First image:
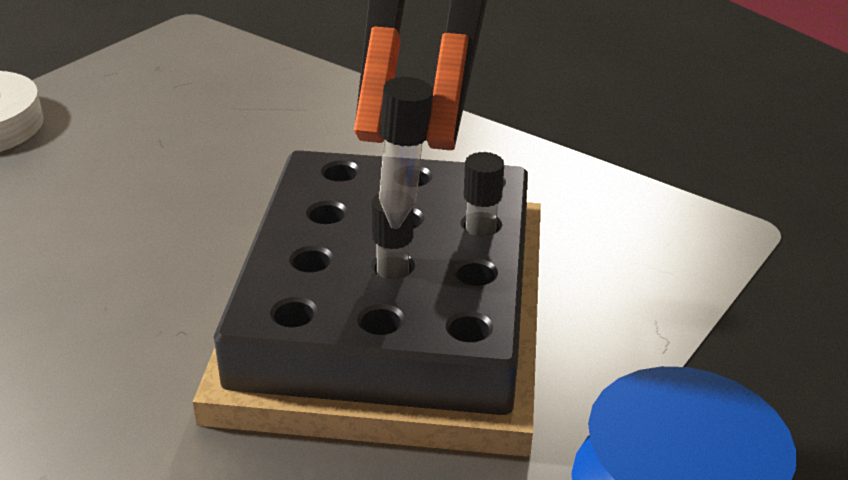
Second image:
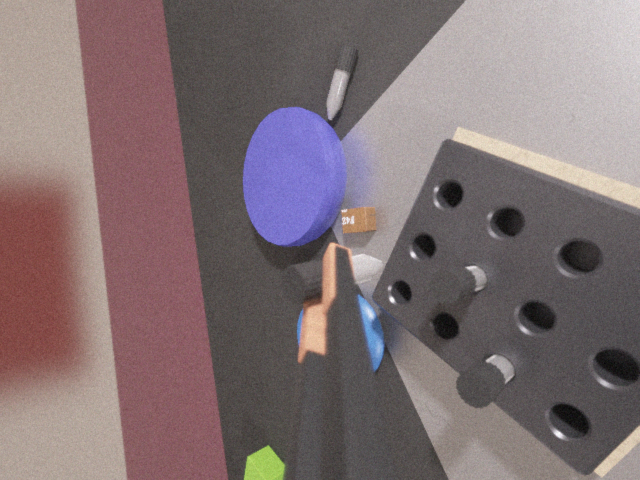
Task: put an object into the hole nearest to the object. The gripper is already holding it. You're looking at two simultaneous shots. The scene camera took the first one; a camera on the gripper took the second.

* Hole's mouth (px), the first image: [380, 319]
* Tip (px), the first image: [395, 226]
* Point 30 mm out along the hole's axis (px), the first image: [379, 238]
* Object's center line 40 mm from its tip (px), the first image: [407, 101]
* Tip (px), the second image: [380, 263]
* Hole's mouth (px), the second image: [422, 247]
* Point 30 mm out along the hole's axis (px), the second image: [384, 251]
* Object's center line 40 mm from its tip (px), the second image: [302, 282]
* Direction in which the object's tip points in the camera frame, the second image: [0.75, -0.12, 0.65]
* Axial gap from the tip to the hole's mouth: 32.9 mm
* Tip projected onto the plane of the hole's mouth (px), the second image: [422, 257]
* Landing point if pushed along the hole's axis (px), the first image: [395, 315]
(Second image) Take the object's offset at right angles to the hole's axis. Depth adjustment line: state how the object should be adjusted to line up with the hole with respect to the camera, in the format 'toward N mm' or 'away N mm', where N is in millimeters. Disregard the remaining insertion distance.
toward 0.7 mm
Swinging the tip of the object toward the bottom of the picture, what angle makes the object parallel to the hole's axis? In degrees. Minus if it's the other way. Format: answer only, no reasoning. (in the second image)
+4
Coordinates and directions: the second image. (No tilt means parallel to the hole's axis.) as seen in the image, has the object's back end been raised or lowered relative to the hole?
it's been lowered.
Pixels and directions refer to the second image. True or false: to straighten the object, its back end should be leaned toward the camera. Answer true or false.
true
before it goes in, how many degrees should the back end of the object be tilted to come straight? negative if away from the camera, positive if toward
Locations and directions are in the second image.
+3°
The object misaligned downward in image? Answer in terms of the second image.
Yes
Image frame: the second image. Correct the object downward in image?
No
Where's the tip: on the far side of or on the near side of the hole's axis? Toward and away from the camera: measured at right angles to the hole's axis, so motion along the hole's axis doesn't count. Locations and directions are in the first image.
Far side
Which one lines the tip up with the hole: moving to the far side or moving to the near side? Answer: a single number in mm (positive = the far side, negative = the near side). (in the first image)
-1.6
